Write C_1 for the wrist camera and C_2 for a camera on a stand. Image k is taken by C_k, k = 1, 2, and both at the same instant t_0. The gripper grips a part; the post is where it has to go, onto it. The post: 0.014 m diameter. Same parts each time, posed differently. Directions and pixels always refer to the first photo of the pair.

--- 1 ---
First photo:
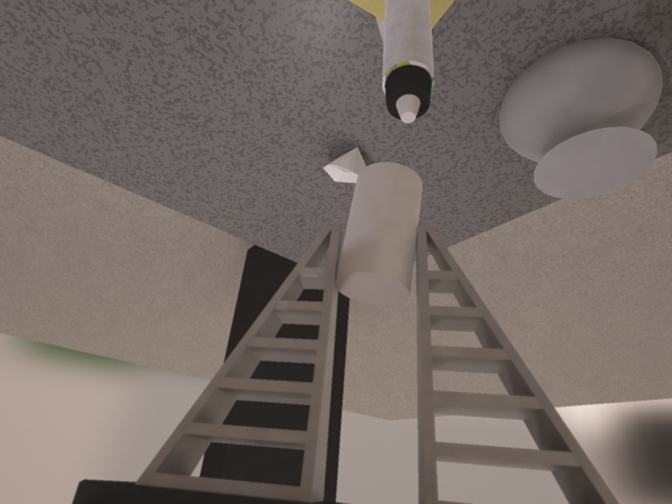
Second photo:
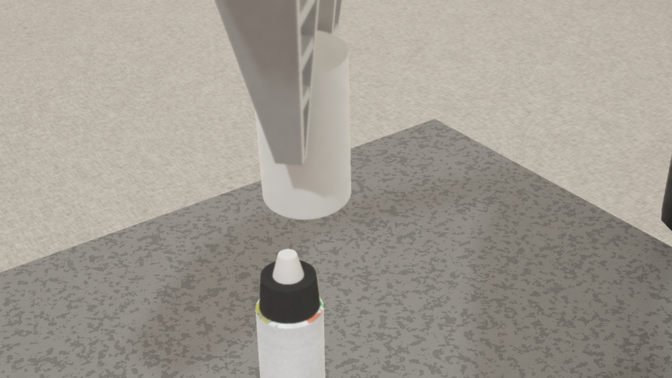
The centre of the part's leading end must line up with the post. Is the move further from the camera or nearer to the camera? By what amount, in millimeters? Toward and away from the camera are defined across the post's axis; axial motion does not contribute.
Nearer, 6 mm

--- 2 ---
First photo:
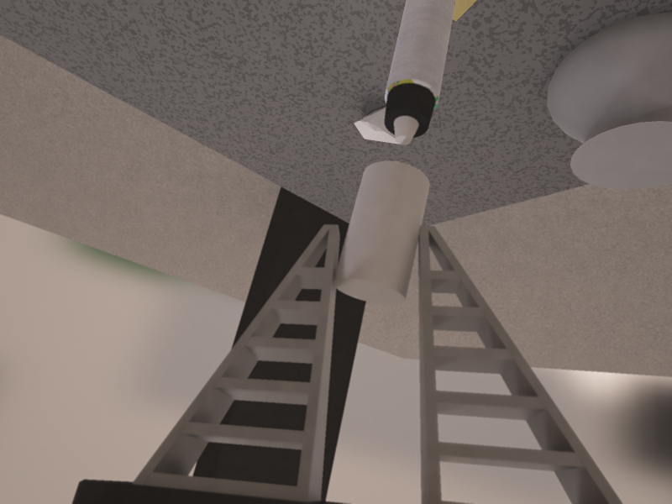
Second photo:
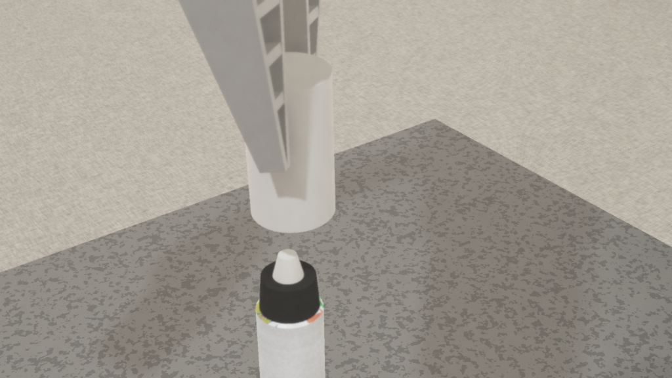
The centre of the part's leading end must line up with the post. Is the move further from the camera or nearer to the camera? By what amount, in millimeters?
Nearer, 2 mm

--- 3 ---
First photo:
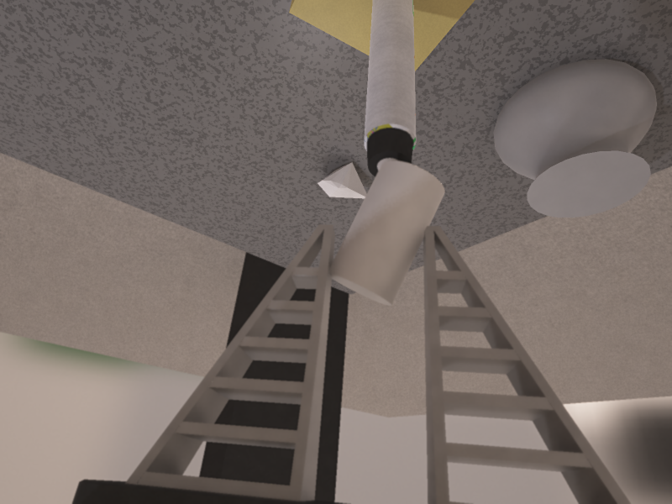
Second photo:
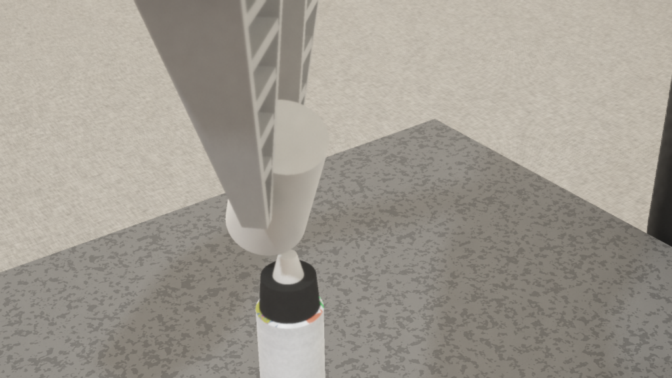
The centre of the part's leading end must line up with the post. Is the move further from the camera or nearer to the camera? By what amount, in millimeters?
Further, 6 mm

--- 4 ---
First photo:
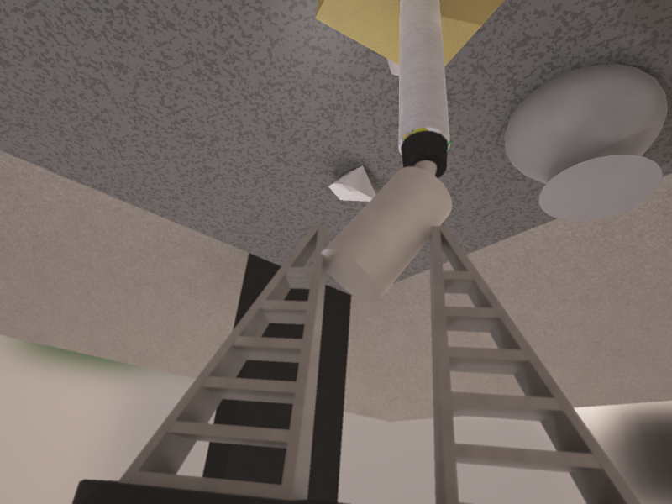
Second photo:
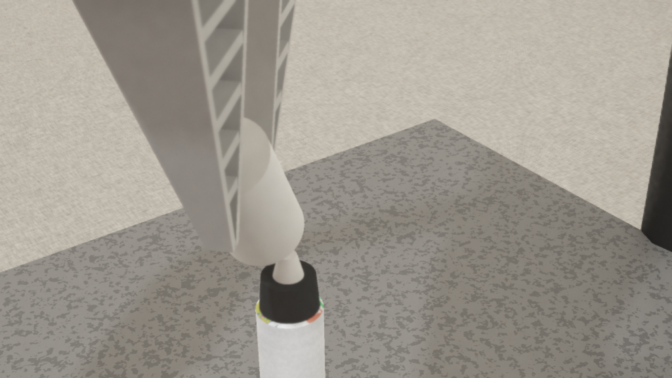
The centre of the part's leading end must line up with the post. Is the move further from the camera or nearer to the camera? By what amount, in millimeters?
Further, 5 mm
